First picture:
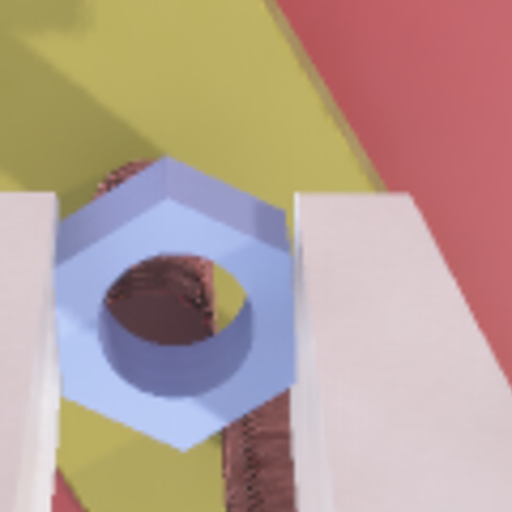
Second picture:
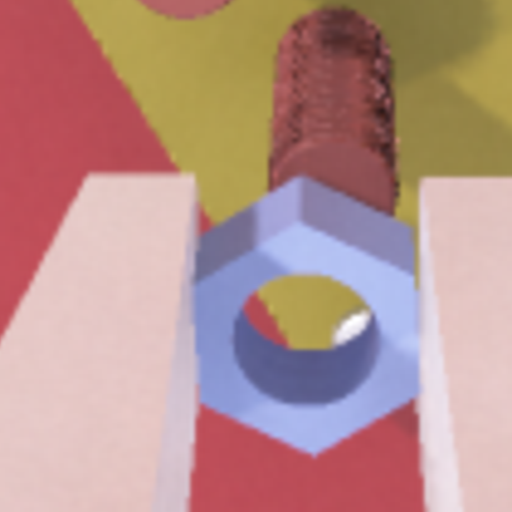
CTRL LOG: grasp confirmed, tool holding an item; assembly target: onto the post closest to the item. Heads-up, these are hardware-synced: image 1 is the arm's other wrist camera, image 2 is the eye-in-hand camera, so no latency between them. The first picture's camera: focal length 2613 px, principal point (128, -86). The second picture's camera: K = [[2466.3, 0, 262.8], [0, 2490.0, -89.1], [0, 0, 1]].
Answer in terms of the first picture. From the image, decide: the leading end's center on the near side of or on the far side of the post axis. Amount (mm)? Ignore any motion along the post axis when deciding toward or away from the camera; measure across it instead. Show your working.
The first picture: leading end at (174, 276), post at (149, 354)
The second picture: leading end at (308, 286), post at (332, 198)
Let g be the gap along the axis, d the offset away from the first picture's camera, and s the offset to the right in the first picture
s ≈ 1.5 mm
In the first picture it looks -4.3 mm out along the axis: 0.41 g + 0.91 d - 0.01 s = -4.3
In the second picture it looks 5.2 mm out along the axis: 0.42 g - 0.91 d + 0.01 s = 5.2
Solving: g = 1.1 mm, d = -5.2 mm
Answer: 5.2 mm to the near side
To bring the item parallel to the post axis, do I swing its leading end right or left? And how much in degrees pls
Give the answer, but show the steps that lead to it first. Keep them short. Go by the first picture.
Leading end at (174, 276)
10 mm back along its center line: (176, 351)
If it were straight, that would be at (175, 349)
The difference has a component of 1.0 px right
At about 18.93 px/mm, that's 1.0 / 18.93 = 0.1 mm
Its rear end leans asin(0.1 / 10) = 1° that way, so its leading end points left
Answer: 1° right
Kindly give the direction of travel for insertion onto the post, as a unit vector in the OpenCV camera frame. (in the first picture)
[0.01, -0.25, 0.97]
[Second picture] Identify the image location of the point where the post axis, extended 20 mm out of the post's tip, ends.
(331, 362)
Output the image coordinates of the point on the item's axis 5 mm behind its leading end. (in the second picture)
(307, 325)
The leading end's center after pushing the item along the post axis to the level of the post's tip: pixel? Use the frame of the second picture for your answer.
(308, 277)
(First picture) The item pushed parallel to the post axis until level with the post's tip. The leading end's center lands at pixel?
(174, 269)
